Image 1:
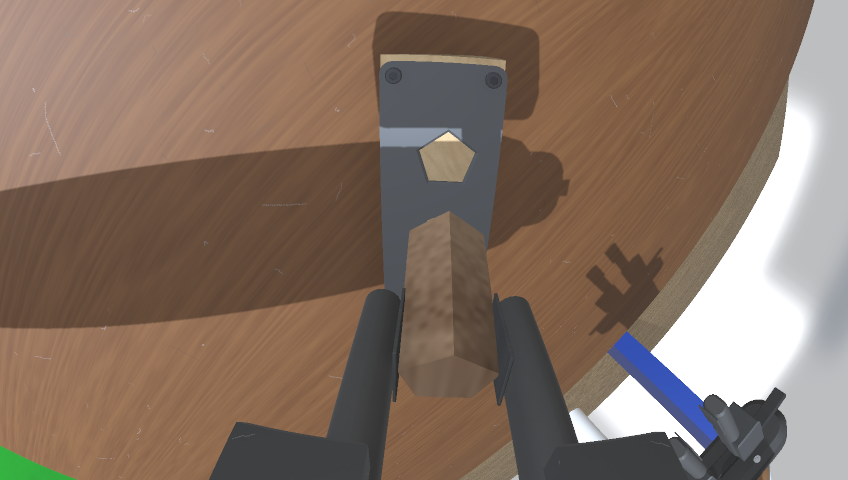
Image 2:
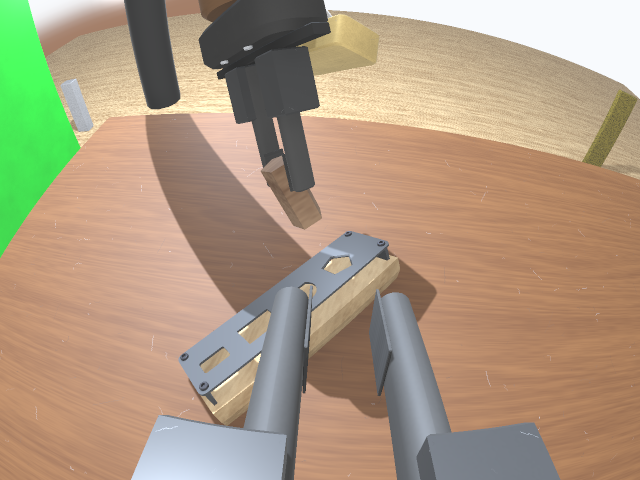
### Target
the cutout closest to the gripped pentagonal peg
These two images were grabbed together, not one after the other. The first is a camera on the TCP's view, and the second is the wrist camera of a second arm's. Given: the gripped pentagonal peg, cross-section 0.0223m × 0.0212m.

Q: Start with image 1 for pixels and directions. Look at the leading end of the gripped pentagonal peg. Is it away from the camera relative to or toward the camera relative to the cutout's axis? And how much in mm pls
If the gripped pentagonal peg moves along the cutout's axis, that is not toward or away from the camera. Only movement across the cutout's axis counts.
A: Away, 9.7 mm
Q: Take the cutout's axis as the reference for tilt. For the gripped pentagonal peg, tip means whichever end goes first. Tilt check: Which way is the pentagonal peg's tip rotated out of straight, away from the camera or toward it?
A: The tip is rotated 10° toward the camera.
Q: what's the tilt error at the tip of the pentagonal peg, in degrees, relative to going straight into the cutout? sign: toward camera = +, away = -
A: +10°
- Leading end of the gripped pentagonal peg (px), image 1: [445, 241]
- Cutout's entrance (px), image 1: [446, 160]
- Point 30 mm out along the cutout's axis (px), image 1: [449, 191]
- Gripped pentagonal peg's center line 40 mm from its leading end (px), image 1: [447, 357]
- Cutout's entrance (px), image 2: [337, 263]
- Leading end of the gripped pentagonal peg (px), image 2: [308, 218]
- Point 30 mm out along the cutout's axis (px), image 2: [326, 230]
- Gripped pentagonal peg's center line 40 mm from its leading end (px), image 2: [281, 170]
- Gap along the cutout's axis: 45.3 mm
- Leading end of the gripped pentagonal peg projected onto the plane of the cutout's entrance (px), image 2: [327, 270]
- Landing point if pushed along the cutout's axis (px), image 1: [443, 183]
